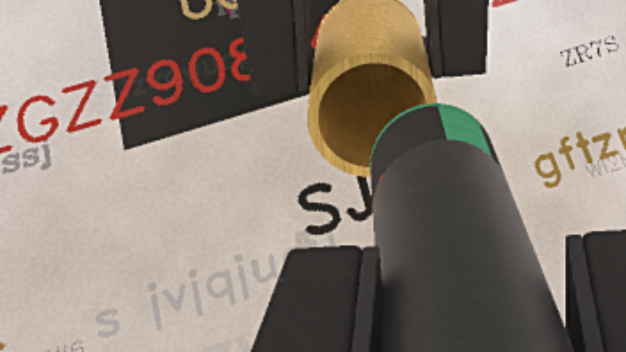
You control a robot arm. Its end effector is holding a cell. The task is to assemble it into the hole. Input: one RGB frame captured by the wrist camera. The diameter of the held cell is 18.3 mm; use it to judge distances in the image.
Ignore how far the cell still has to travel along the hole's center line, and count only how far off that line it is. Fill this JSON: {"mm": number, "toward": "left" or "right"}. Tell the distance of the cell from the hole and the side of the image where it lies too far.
{"mm": 8.4, "toward": "right"}
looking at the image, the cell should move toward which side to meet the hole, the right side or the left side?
the left side
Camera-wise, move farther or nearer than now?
Farther
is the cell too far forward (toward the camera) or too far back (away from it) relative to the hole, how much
too far forward, 1.5 mm
